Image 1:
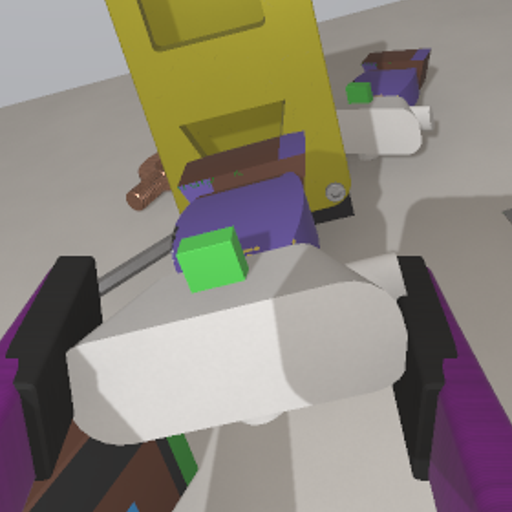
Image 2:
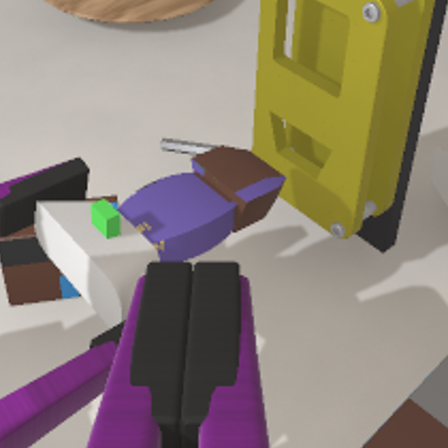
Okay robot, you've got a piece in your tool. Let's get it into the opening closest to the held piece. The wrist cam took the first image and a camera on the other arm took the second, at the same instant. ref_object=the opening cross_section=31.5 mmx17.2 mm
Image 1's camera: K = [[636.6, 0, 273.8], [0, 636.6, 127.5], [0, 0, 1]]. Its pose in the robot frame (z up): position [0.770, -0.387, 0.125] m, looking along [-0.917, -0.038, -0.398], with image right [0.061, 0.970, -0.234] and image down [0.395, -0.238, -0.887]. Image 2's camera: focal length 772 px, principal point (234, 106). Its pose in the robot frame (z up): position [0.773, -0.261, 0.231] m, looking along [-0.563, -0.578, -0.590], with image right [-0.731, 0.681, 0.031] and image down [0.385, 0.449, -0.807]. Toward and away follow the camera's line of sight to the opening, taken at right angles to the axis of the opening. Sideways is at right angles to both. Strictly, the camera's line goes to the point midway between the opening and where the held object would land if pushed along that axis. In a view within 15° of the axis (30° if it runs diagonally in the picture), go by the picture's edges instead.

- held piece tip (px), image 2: (266, 175)
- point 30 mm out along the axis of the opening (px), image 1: (240, 189)
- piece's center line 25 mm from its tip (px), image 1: (250, 207)
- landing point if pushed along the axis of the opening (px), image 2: (308, 150)
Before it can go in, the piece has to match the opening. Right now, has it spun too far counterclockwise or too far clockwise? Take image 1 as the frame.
counterclockwise
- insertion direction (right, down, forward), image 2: [0.73, -0.38, 0.56]
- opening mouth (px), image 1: (239, 139)
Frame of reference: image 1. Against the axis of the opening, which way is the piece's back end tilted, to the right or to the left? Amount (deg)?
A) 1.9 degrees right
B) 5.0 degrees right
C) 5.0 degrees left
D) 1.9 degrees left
C
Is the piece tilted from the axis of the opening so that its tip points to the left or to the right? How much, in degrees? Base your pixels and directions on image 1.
5.0 degrees right
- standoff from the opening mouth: 21.6 mm
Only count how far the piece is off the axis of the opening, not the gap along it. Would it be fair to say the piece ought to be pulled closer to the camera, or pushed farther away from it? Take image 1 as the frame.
pushed
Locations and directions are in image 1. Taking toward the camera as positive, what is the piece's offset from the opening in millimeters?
3.1 mm
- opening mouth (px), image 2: (298, 148)
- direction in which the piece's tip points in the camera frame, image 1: [0.03, -0.35, 0.94]
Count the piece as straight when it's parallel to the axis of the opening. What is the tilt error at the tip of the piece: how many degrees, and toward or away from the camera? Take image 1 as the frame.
2.9° away from the camera
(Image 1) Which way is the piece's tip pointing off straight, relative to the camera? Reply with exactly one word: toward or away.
away
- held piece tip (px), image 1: (256, 162)
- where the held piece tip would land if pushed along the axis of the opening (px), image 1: (254, 128)
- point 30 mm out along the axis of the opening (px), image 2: (239, 183)
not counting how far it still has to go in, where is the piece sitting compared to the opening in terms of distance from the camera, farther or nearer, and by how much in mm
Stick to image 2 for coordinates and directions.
nearer, 4.7 mm
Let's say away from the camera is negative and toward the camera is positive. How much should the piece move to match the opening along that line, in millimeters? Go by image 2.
-4.7 mm
